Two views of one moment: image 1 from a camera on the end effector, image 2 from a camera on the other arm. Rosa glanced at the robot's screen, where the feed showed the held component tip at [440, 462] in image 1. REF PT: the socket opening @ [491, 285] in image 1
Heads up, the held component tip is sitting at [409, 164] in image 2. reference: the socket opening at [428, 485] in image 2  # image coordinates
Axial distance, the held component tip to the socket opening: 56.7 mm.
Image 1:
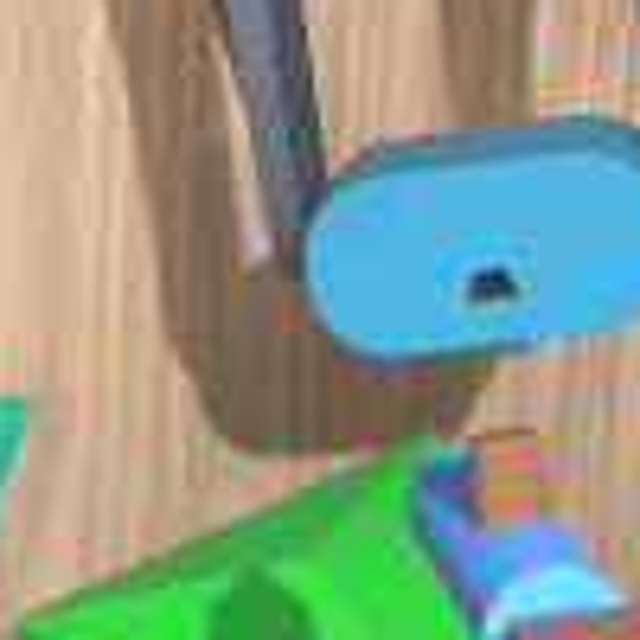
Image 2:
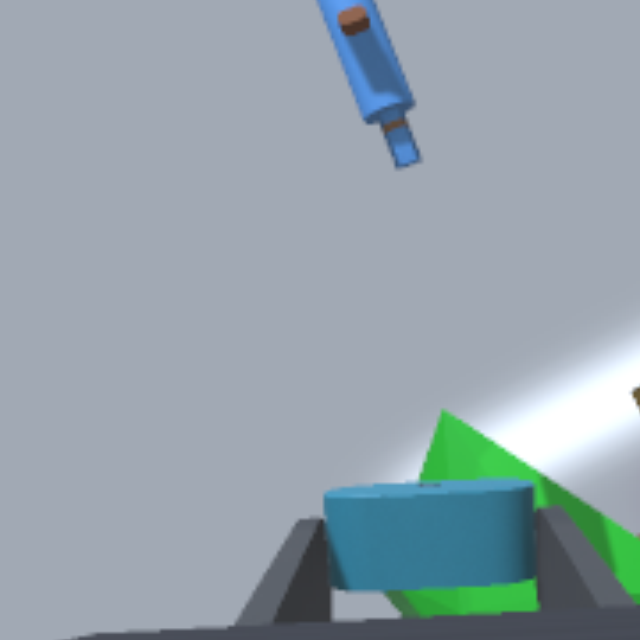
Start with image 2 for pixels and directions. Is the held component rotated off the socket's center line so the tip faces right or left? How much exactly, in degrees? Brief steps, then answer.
Tip at [409, 164]
30 mm back along its center line: [352, 18]
If it were straight, that would be at [402, 9]
The difference has a component of 50.3 px left
At about 5.71 px/mm, that's 50.3 / 5.71 = 8.8 mm
Its back end leans asin(8.8 / 30) = 17° that way, so its tip points right
Final answer: Right, 17°
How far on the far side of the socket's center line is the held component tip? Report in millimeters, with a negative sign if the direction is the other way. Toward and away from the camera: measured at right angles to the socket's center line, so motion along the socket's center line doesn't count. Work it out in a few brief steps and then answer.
Image 2: tip at [409, 164], socket at [428, 485]
Image 1: tip at [440, 462], socket at [491, 285]
Let g be the gap along the axis, d the offset away from image 2's camera, and s the offset to the right in image 2
s ≈ -0.6 mm
In image 2 it looks 56.1 mm out along the axis: 0.99 g + 0.11 d = 56.1
In image 1 it looks 14.4 mm out along the axis: 0.3 g + 0.88 d + 0.36 s = 14.4
Solving: g = 57.0 mm, d = -2.8 mm
Final answer: -2.8
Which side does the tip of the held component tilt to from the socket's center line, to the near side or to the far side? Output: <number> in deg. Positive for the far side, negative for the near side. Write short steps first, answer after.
If it were straight, the held component would be seen about 104° from end-on
It's seen about 103° from end-on
Its back end leans 104 - 103 = 1° to the near side, so its tip points to the far side
Final answer: +1
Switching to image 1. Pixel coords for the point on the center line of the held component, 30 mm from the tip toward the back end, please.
[528, 593]
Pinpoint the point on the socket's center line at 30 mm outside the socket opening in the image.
[466, 385]
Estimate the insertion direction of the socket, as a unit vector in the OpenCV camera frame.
[0.02, -0.31, 0.95]
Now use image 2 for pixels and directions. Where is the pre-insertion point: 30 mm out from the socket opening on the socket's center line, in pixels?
[420, 315]
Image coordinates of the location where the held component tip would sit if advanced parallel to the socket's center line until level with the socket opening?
[424, 487]
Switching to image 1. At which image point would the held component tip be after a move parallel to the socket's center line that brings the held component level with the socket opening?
[492, 256]
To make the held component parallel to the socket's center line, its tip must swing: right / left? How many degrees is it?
Right, 15°
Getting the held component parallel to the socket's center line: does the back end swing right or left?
Left
